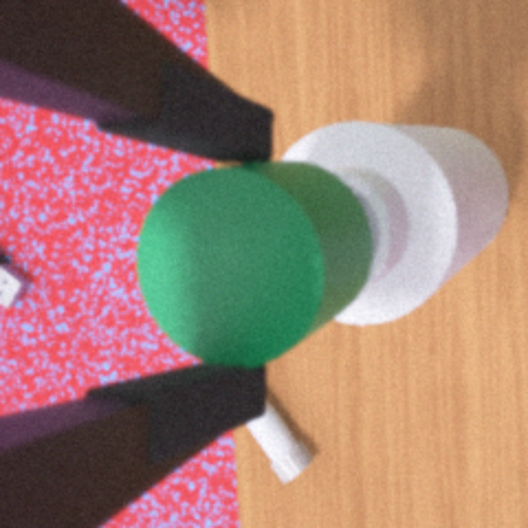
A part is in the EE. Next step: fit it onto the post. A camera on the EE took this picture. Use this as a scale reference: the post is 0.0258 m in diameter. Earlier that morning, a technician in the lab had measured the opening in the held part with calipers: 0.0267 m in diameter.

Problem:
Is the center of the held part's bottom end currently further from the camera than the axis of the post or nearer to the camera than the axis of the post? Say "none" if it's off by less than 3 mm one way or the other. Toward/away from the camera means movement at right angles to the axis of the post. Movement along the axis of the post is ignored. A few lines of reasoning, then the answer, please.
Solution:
Leading end at x=292, y=244, post at x=328, y=233
Gap along the axis ≈ 15.1 mm
Pushed straight on, it lands at x=323, y=234
Its miss has a component of 5.1 px further from the camera
Scale that way ≈ 4.71 px/mm
Offset = 5.1 / 4.71 = 1.1 mm
Final answer: none
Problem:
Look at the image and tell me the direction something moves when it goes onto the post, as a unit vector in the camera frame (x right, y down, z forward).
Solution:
[0.22, -0.11, 0.97]
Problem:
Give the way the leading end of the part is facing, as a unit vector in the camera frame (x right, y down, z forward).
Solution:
[0.22, -0.13, 0.97]
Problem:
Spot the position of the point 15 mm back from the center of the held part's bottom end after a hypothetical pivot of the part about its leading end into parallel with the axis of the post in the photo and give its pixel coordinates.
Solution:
x=254, y=257
